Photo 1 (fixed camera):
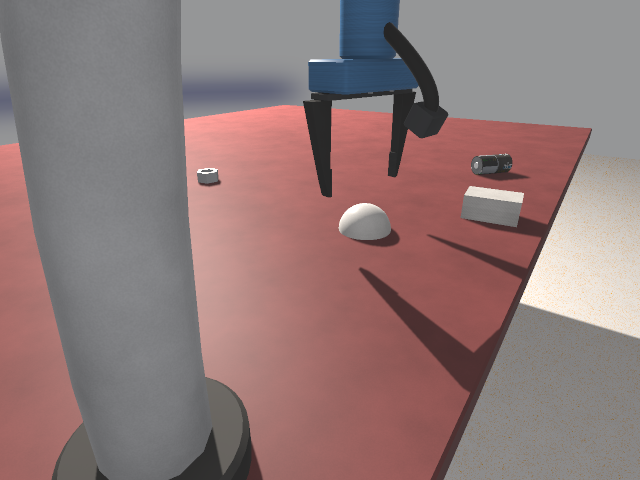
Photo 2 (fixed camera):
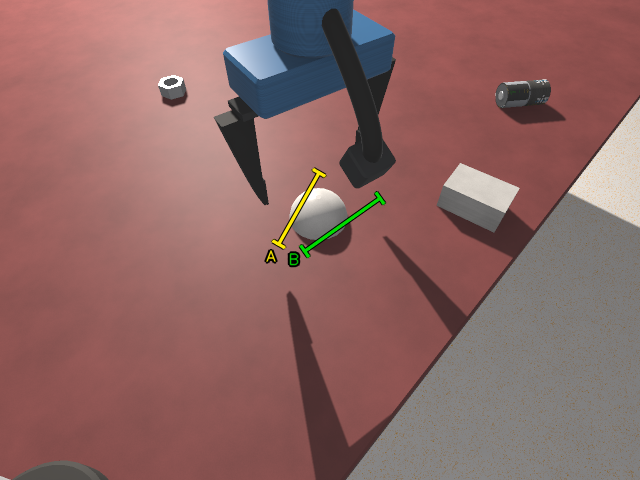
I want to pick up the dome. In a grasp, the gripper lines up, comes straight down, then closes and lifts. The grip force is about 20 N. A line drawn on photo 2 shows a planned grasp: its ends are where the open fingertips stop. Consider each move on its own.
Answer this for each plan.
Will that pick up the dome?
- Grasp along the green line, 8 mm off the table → No
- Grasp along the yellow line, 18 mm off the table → No
